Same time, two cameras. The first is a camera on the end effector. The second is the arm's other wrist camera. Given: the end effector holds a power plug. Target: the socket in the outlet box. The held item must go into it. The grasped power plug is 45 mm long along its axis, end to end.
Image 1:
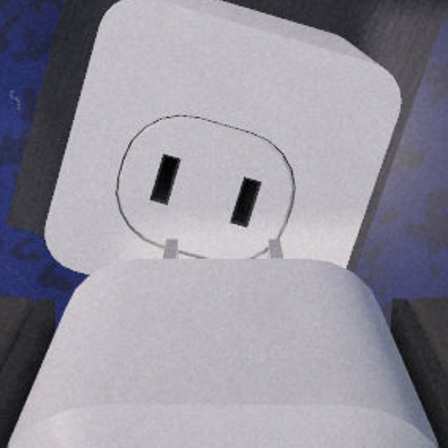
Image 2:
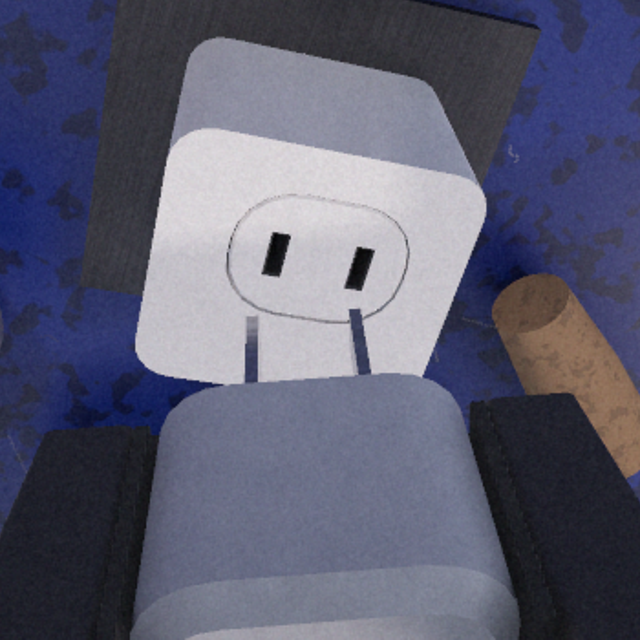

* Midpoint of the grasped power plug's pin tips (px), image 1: (223, 261)
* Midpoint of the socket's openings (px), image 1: (205, 191)
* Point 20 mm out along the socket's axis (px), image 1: (201, 243)
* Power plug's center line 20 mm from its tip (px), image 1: (223, 349)
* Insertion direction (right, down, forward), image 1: [0.00, -0.16, 0.99]
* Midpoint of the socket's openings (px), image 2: (318, 262)
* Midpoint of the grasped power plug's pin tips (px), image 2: (304, 330)
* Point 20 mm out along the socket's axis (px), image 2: (327, 349)
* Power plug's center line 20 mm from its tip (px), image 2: (312, 447)
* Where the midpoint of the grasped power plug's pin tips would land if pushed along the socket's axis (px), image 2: (298, 248)
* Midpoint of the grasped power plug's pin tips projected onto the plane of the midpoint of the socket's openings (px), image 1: (223, 208)
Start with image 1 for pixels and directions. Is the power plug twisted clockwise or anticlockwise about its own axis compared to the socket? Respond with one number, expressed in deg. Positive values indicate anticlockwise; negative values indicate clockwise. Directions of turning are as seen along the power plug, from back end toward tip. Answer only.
17
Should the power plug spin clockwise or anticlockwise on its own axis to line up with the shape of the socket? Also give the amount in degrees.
Clockwise, 17 degrees
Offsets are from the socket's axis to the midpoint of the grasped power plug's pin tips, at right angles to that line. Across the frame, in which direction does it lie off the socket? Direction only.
right
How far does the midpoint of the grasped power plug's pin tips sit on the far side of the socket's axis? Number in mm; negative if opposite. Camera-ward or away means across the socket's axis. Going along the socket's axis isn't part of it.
2.6
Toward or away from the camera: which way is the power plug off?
Away from the camera
